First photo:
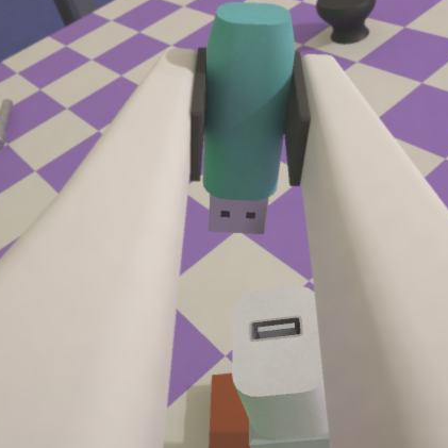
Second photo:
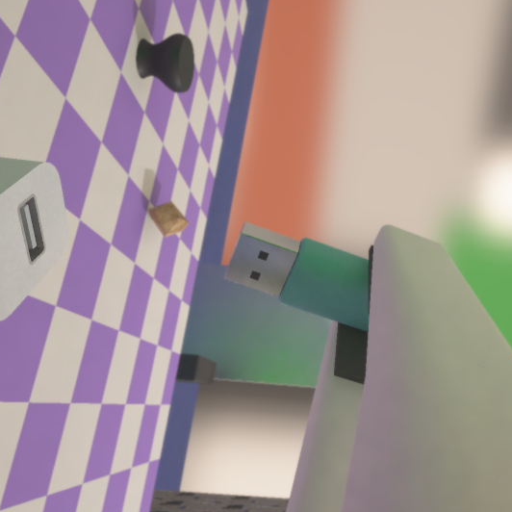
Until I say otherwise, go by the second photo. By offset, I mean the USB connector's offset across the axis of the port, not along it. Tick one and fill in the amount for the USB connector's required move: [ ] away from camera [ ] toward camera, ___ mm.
Away from camera, 2 mm

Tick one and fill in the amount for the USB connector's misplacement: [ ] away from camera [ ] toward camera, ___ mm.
Toward camera, 2 mm

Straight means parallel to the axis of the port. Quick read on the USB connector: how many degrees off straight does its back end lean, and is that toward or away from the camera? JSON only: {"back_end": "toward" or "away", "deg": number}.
{"back_end": "away", "deg": 9}

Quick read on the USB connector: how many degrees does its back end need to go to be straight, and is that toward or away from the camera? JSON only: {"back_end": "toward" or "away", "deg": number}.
{"back_end": "toward", "deg": 9}

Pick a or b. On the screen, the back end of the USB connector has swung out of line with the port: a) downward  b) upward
a

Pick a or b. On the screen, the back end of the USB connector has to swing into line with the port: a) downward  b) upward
b
